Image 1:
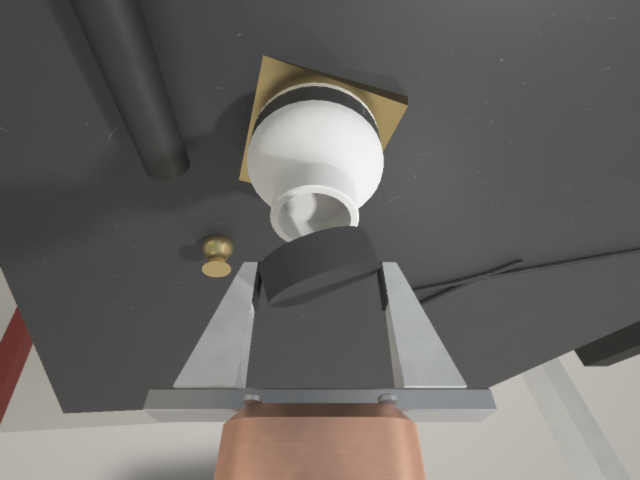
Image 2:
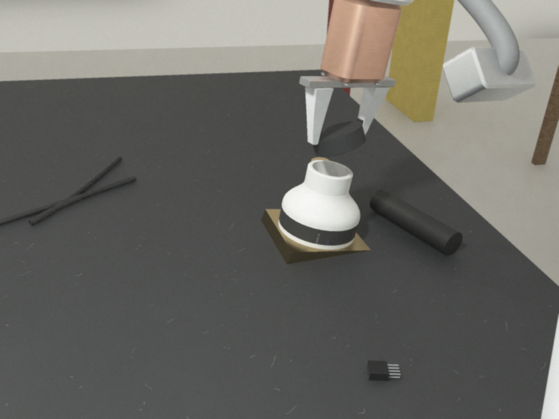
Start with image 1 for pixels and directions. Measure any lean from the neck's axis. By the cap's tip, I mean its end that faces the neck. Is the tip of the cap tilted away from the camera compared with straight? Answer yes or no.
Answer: no

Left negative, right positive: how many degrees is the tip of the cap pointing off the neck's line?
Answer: -19°

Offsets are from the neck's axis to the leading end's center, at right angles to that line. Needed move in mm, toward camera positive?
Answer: -5.0 mm
